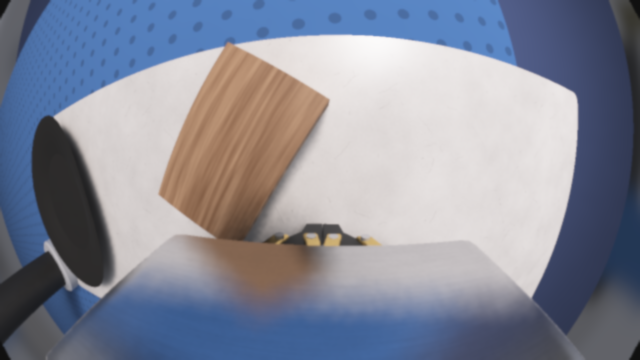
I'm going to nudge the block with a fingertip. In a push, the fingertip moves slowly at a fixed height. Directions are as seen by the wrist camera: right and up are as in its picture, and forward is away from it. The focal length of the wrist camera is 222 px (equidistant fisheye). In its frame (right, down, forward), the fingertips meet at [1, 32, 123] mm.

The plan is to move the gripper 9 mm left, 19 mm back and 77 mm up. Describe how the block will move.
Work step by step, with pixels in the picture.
The push goes from [322, 236] to [304, 89].
In the picture, it goes mostly up.
The center of mass is at [238, 148]. Projected to the push's height, it's at [243, 146].
The push's line passes right of the center of mass.
Pushing up, right of the center of mass, turns it counterclockwise.
Answer: It slides, and turns counterclockwise by about 30° (seen from above).

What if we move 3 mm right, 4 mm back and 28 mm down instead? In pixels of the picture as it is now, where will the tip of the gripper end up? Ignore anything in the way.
[327, 283]

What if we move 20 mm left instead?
[287, 236]

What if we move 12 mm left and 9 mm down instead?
[301, 251]
